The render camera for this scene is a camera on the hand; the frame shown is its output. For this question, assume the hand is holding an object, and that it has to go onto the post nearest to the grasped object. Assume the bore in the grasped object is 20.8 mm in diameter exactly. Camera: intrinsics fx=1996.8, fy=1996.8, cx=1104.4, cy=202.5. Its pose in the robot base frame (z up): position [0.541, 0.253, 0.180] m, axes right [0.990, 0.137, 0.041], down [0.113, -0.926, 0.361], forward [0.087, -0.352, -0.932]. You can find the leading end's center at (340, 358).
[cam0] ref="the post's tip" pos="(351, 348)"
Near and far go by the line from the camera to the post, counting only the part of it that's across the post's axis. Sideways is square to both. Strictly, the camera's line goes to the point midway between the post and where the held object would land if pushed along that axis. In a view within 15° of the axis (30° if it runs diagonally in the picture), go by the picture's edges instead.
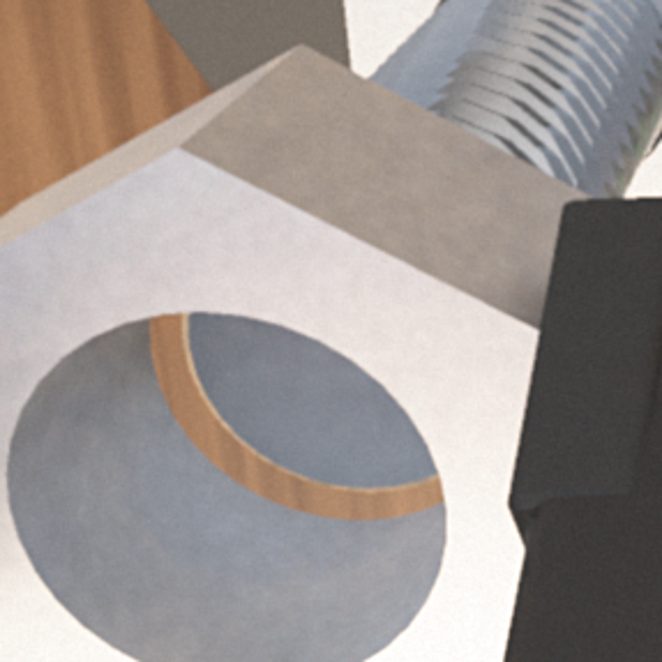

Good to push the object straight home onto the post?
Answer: Yes. It's lined up and straight, so guide it straight on.
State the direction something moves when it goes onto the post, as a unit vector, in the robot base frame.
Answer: [0.00, 0.00, -1.00]
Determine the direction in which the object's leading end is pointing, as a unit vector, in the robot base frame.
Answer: [0.00, -0.01, -1.00]
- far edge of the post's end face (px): (269, 460)
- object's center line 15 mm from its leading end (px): (244, 488)
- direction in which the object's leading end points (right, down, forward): [-0.04, -0.35, 0.93]
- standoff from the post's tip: 1.4 mm
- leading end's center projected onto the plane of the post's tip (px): (348, 347)
